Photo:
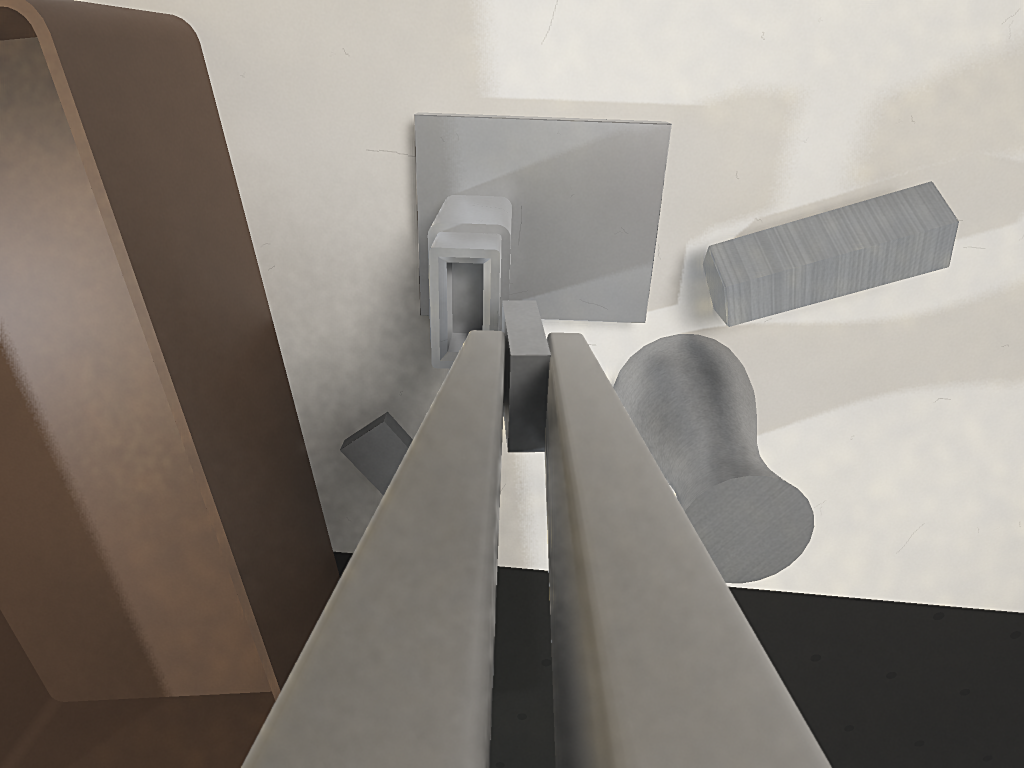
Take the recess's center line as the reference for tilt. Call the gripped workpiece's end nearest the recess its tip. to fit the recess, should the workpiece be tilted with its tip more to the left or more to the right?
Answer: right
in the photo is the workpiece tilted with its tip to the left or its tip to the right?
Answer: left
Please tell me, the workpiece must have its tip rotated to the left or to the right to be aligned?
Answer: To the right.
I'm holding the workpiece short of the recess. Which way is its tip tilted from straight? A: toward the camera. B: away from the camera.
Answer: A
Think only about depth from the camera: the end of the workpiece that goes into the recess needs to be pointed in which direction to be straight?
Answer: Away from the camera
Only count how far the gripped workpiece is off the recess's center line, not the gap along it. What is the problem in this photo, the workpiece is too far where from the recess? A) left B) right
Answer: B
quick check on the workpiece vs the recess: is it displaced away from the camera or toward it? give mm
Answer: away from the camera, 2 mm
